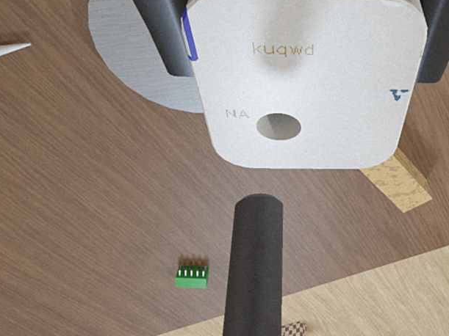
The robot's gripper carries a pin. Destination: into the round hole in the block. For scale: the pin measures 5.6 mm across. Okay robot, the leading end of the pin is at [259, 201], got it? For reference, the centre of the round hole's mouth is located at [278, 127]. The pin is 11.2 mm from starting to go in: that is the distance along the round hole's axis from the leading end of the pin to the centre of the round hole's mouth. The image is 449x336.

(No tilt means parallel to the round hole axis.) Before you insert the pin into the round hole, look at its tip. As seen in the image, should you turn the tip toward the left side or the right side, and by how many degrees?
The right side, 3.8 degrees

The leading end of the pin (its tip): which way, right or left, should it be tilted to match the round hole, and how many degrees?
Right, 3.8°

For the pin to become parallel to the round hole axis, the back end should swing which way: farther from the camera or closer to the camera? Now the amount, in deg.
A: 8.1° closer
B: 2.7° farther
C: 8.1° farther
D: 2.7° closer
D

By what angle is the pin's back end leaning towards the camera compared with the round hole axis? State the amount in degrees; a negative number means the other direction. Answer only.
-2.7
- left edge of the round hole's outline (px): [256, 125]
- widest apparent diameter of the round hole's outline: 45 px
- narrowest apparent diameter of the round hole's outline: 27 px
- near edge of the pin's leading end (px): [260, 193]
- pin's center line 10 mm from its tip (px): [254, 294]
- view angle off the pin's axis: 65.2°
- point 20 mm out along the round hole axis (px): [262, 280]
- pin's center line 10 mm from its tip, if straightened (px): [247, 293]
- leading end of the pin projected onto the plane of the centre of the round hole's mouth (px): [269, 126]
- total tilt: 4.7°
